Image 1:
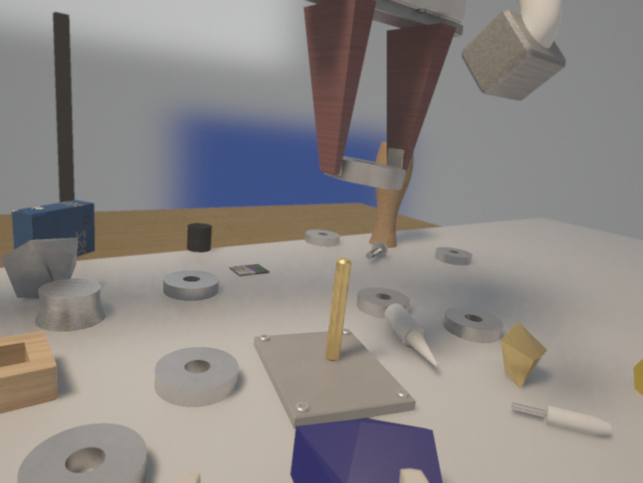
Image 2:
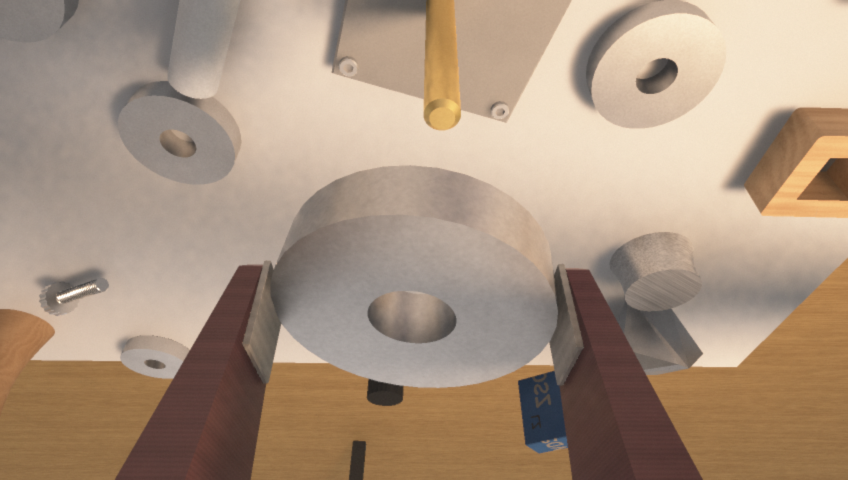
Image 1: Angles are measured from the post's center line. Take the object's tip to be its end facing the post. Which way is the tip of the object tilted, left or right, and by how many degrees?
Left, 5 degrees
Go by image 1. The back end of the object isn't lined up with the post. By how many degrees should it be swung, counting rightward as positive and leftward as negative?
-5°
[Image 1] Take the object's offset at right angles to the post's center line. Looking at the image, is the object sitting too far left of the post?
No
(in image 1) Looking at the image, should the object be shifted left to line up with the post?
Yes
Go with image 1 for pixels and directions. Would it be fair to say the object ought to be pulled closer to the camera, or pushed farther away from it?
pulled
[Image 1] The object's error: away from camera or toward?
Away from the camera.
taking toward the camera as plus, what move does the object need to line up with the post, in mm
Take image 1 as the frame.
+2 mm
